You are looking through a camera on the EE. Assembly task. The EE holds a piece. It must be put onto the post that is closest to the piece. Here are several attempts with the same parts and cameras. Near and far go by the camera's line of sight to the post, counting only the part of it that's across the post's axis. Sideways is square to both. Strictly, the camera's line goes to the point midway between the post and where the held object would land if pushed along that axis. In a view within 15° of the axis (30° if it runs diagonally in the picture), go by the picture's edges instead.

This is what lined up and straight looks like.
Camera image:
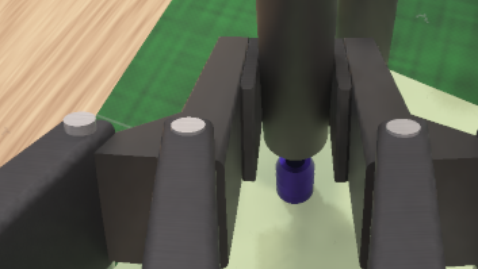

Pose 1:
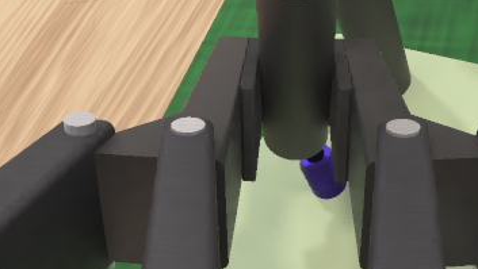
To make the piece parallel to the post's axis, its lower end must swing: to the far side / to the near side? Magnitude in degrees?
Near side, 7°
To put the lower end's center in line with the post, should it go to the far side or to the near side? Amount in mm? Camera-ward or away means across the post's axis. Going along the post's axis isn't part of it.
Far side, 1.5 mm
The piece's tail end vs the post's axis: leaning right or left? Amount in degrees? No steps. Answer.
Right, 14°
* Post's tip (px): (314, 154)

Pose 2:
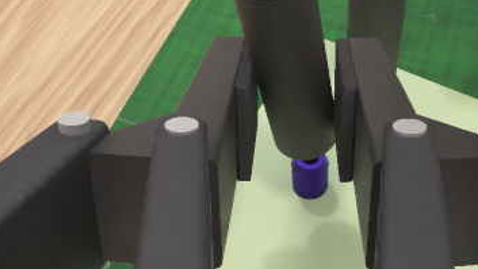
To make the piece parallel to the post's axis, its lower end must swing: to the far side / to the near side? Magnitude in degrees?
Far side, 1°
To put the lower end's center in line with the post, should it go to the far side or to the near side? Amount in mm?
Far side, 4.1 mm
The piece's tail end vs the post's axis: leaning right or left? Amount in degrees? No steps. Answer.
Left, 7°
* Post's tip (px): (310, 156)

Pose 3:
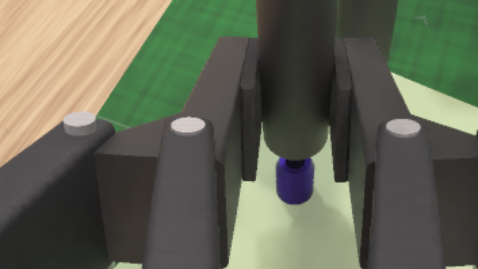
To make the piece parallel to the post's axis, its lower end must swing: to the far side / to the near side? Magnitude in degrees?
0°
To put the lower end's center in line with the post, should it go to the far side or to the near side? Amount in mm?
0.0 mm
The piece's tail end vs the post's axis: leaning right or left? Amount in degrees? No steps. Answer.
0°
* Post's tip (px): (295, 160)

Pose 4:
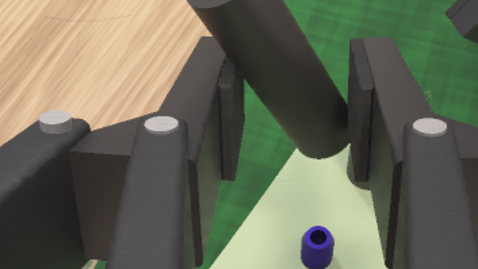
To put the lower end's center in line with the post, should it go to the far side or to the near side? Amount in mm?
Near side, 2.9 mm
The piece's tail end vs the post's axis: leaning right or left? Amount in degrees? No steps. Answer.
Left, 23°
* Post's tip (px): (318, 237)

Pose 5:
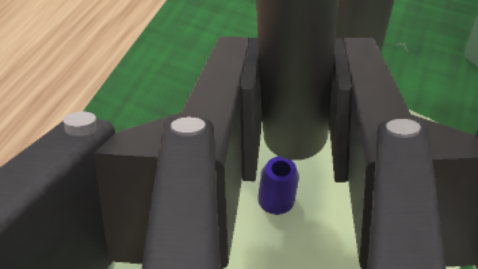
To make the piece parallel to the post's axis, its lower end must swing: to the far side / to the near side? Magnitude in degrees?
Near side, 5°
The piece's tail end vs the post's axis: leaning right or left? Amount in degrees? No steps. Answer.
Left, 5°
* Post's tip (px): (281, 168)

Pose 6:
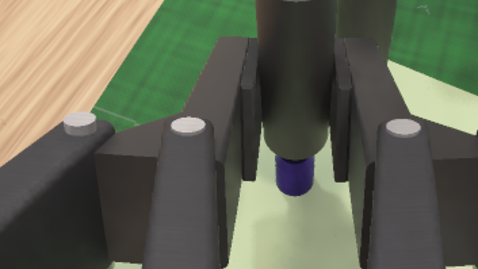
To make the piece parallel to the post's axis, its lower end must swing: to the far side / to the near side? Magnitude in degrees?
Near side, 1°
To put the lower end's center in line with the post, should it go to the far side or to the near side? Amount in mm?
Far side, 0.1 mm
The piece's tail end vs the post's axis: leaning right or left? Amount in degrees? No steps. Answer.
0°
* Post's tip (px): (295, 150)

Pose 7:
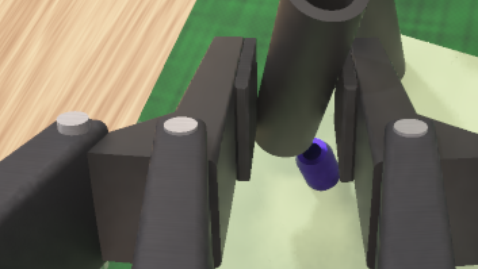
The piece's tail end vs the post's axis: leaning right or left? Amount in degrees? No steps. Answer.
Right, 20°
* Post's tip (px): (311, 151)
